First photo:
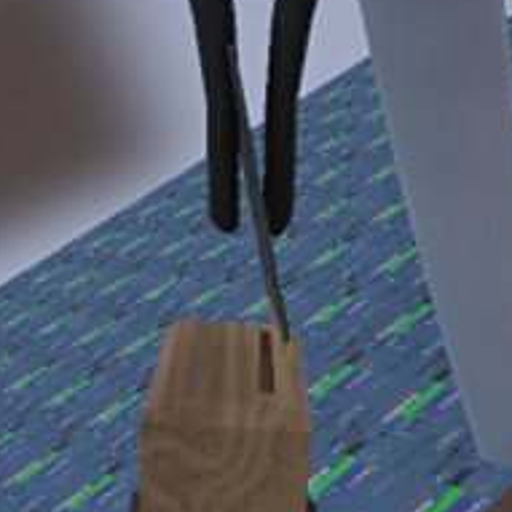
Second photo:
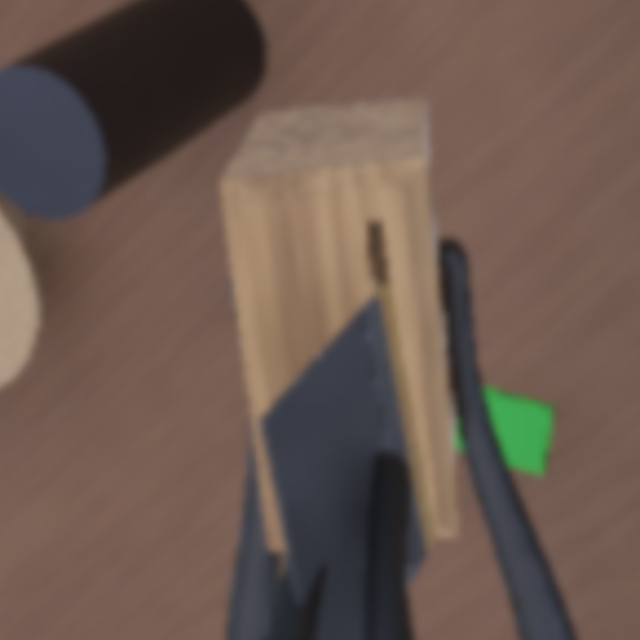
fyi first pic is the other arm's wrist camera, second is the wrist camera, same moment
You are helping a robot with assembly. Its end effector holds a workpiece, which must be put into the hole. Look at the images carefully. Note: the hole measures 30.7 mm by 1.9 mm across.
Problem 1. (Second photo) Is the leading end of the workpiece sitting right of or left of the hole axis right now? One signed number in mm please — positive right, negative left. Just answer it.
2.6
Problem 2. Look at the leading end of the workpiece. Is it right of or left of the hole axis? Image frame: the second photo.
right
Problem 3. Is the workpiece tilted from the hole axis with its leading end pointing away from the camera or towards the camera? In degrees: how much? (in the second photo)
towards, 3.3 degrees
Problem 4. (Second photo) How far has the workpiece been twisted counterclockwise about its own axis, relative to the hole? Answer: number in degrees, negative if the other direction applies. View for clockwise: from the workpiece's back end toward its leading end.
4.3
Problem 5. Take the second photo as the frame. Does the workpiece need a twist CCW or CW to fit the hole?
It needs a 4.3° twist CW.
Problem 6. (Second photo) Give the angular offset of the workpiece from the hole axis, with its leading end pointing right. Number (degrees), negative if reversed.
14.2
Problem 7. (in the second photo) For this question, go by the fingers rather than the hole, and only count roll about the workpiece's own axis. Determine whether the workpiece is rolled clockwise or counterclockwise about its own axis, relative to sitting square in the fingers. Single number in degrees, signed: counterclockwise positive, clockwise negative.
15.1
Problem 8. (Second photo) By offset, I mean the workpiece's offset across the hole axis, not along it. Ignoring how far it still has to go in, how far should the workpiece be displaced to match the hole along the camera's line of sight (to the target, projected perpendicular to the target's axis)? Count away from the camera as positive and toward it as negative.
-4.8 mm
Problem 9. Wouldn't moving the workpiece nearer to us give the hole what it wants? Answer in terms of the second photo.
Yes
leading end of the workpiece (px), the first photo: [282, 338]
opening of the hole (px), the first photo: [266, 358]
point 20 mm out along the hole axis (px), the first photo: [276, 223]
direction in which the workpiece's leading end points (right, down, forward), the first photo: [0.21, 0.89, 0.40]
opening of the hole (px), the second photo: [388, 358]
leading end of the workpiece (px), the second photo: [409, 414]
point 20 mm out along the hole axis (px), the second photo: [384, 418]
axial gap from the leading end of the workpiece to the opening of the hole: 4.7 mm
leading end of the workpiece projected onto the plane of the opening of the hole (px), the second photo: [409, 400]
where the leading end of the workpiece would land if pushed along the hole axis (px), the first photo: [279, 369]
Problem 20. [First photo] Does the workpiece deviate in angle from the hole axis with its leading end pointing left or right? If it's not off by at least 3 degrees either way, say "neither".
right
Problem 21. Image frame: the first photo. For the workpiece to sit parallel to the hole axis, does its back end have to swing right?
yes
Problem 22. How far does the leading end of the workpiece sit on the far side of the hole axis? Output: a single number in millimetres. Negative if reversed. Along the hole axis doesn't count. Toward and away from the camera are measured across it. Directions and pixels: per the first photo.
-5.1
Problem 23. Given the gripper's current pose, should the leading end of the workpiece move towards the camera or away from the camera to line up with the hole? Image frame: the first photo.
away
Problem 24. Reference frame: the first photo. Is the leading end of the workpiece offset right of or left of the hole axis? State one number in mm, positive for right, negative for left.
2.0
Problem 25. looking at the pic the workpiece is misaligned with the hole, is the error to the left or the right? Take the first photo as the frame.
to the right
